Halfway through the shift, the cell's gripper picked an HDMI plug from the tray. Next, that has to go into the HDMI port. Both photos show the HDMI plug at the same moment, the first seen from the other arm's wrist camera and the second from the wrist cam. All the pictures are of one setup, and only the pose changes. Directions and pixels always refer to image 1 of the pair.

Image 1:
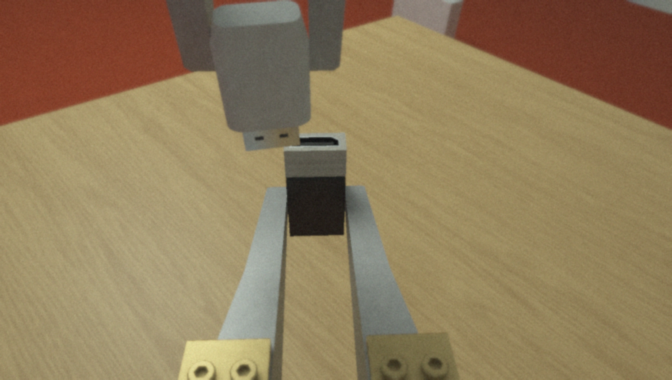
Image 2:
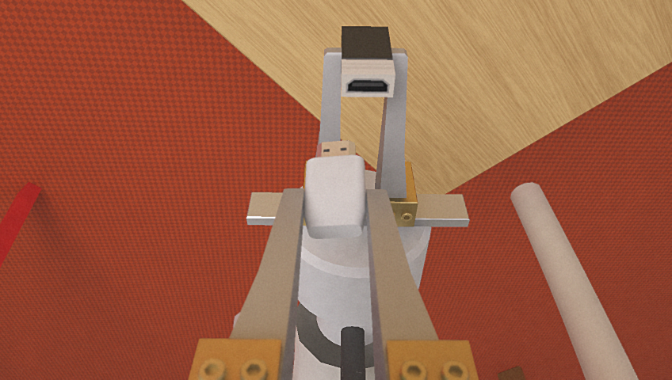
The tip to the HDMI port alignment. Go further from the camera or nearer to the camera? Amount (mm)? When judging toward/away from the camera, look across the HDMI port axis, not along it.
further, 17.1 mm

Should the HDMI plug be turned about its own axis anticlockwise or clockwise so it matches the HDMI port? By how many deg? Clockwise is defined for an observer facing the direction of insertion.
clockwise, 8°

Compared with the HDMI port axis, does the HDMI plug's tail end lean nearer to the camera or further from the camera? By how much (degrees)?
nearer, 10°
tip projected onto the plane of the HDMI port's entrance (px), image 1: [275, 178]

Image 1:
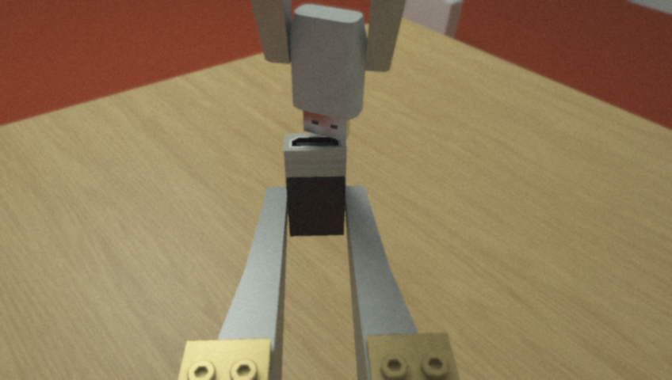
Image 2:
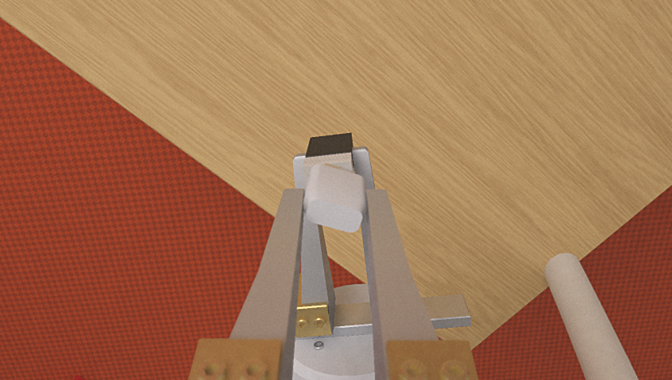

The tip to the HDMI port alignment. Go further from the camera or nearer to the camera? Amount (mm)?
nearer, 2.0 mm

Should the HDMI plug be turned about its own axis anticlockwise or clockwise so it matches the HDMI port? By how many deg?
anticlockwise, 24°

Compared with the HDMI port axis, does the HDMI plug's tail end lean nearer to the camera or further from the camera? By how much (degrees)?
0°
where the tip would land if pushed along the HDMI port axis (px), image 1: [327, 137]

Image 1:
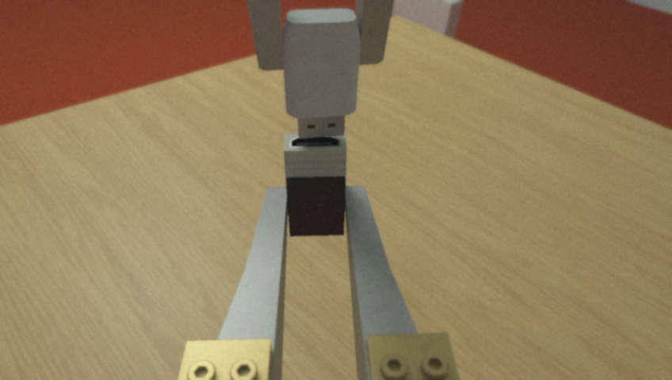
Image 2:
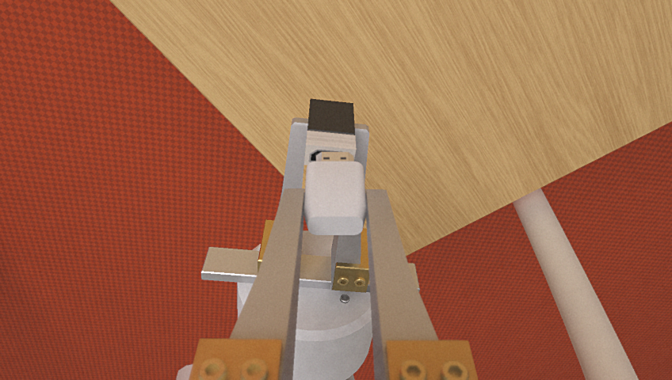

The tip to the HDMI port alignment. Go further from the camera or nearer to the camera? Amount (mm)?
nearer, 1.9 mm

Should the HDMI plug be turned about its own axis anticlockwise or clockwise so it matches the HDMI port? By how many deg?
clockwise, 6°

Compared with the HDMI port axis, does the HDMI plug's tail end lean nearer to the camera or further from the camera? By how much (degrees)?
nearer, 3°
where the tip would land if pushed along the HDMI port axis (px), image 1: [320, 138]

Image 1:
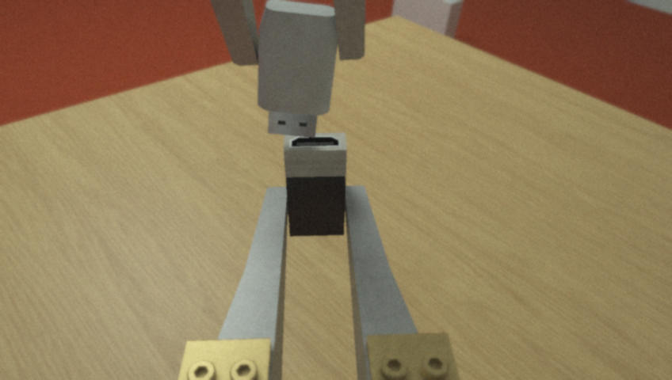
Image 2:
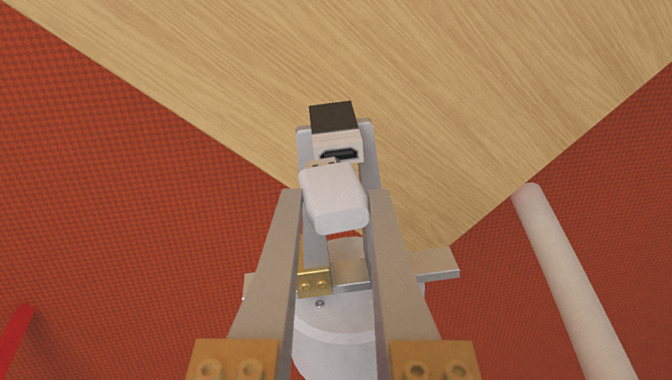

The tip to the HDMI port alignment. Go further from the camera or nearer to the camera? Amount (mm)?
further, 0.3 mm

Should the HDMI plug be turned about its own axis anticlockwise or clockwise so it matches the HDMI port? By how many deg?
anticlockwise, 1°

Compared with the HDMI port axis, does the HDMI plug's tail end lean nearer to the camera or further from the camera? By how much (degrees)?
further, 1°
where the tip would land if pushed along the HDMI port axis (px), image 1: [292, 142]
